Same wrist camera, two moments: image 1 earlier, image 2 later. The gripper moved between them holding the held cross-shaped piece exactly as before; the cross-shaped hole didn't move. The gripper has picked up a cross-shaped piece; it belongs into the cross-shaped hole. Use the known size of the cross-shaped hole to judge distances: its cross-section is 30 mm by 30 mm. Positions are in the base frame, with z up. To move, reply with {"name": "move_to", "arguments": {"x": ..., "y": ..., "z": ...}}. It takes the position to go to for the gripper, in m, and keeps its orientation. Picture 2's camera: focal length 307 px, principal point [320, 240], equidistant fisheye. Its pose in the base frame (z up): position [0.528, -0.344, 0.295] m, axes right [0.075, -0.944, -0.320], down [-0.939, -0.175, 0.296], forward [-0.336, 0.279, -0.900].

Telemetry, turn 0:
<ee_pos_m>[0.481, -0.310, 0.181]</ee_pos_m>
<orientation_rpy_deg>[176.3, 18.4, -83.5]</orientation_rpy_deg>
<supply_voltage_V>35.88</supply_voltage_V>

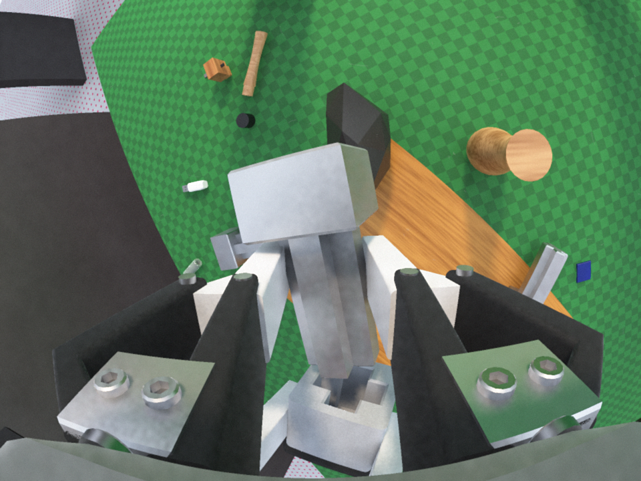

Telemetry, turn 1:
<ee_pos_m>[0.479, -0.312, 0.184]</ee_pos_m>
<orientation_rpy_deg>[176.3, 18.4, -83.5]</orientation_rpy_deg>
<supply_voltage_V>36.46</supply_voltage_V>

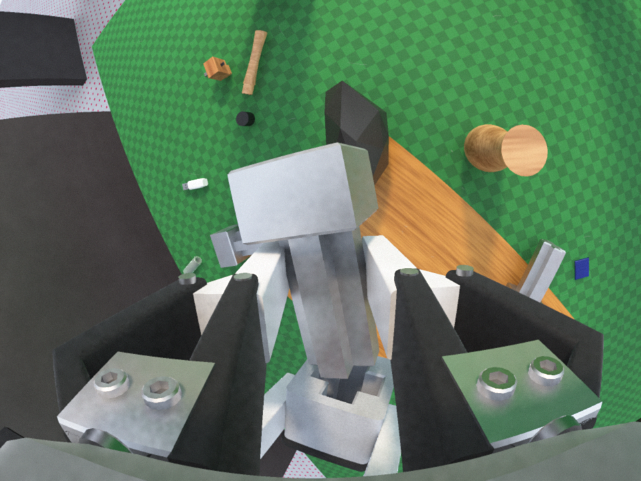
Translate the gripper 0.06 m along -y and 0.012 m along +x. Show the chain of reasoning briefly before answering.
Now at [0.479, -0.312, 0.184]
Move by [0.012, -0.060, 0.000]
x: 0.479 + 0.012 = 0.491
y: -0.312 - 0.060 = -0.372
z: 0.184 + 0.000 = 0.184
So: {"name": "move_to", "arguments": {"x": 0.491, "y": -0.372, "z": 0.184}}
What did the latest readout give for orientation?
[176.3, 18.4, -83.5]
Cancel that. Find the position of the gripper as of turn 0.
[0.481, -0.310, 0.181]
